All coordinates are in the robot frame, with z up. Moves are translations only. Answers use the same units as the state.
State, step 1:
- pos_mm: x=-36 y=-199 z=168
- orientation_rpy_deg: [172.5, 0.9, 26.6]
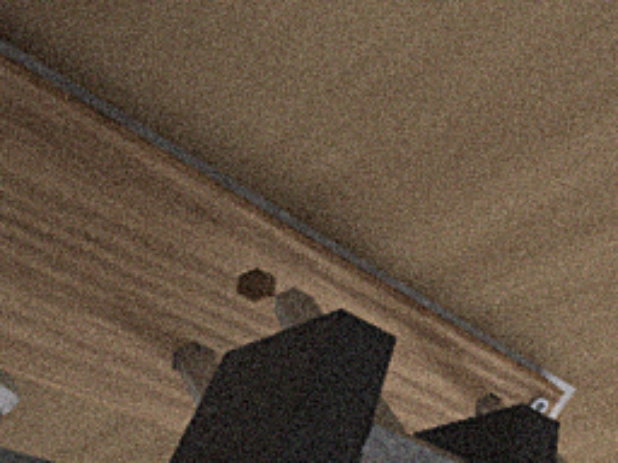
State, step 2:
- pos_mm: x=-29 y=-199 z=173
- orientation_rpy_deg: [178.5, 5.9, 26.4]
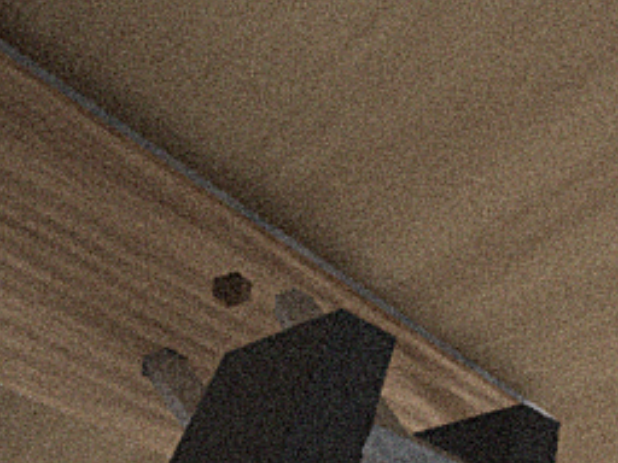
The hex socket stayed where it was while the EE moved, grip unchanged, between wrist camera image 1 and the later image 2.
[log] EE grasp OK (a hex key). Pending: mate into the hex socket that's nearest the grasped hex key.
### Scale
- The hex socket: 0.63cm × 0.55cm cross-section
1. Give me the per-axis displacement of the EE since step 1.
x=7 y=0 z=5

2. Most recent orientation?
[178.5, 5.9, 26.4]
